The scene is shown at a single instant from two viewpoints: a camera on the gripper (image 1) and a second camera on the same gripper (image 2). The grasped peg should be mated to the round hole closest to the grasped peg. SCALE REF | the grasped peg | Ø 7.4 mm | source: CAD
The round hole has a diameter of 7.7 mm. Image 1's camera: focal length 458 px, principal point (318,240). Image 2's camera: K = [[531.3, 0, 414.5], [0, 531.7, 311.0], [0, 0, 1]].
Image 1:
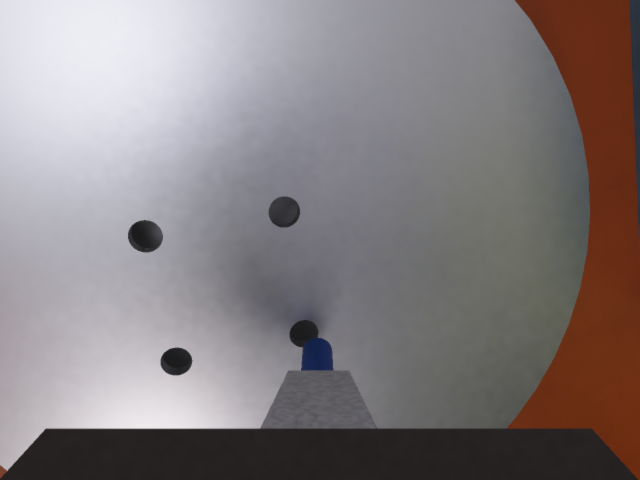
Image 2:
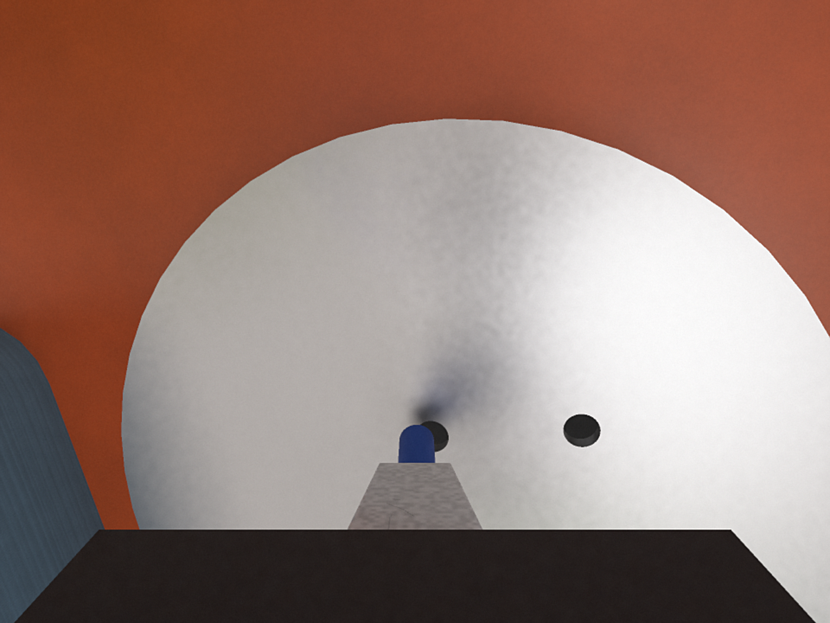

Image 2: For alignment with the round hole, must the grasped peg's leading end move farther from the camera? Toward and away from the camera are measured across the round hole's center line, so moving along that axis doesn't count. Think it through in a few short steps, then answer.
Image 2: tip at (416,438), round hole at (431,436)
Image 1: tip at (317,349), round hole at (304,333)
Let g be the gap along the axis, d the offset away from image 2's camera, and s the offset to the right in image 2
s ≈ -3.0 mm
In image 2 it looks 1.5 mm out along the axis: 0.47 g + 0.88 d + 0.02 s = 1.5
In image 1 it looks 4.8 mm out along the axis: 0.45 g - 0.7 d - 0.55 s = 4.8
Solving: g = 5.3 mm, d = -1.1 mm
Answer: Yes
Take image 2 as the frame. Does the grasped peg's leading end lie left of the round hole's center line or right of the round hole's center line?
Left
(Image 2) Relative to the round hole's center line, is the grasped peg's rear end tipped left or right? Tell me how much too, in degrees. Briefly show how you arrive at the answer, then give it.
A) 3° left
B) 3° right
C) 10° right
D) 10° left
Tip at (416,438)
10 mm back along its center line: (416,461)
If it were straight, that would be at (406,461)
The difference has a component of 9.3 px right
At about 5.04 px/mm, that's 9.3 / 5.04 = 1.8 mm
Its rear end leans asin(1.8 / 10) = 10° that way, so its tip points left
Answer: C
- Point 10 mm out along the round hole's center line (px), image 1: (310,351)
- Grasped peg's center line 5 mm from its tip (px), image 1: (317,359)
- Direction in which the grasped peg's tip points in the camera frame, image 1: [0.00, -0.24, 0.97]
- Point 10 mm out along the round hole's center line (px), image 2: (424,458)
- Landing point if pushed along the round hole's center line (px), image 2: (421,427)
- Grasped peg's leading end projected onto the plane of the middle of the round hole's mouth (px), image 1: (313,340)
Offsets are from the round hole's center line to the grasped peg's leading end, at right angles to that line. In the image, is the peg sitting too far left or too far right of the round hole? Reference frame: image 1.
Right
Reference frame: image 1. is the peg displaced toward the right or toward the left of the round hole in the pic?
toward the right
